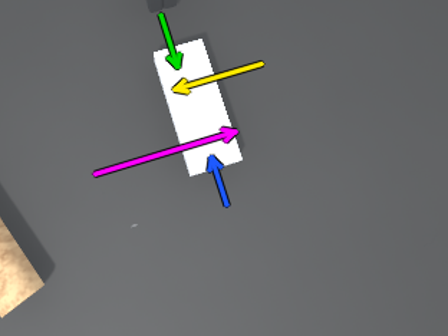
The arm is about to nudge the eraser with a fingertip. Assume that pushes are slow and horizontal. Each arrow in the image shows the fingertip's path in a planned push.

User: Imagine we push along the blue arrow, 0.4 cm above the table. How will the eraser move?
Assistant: It slides along with almost no turn.
